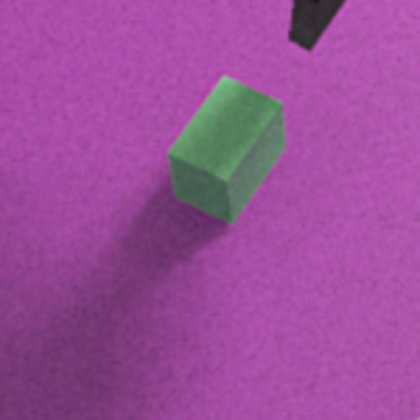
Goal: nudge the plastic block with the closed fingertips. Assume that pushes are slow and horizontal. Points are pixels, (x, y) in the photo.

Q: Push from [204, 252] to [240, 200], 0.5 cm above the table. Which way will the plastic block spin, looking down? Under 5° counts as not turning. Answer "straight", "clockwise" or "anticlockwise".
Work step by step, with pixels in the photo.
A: In the photo, it goes mostly up.
The center of mass is at [228, 150]. Projected to the push's height, it's at [229, 163].
The push's line passes right of the center of mass.
Pushing up, right of the center of mass, turns it counterclockwise.
Answer: anticlockwise
